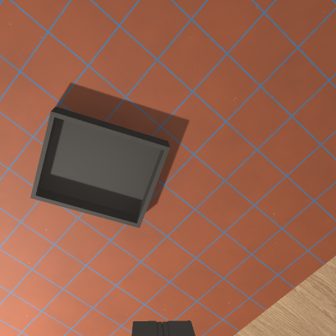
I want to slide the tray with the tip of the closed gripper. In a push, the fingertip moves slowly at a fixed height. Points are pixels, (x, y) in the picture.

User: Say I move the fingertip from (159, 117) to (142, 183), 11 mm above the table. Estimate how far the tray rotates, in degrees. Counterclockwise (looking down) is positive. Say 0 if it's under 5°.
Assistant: -34

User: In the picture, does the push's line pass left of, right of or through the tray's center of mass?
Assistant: Right of it

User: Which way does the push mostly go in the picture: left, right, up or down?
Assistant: down
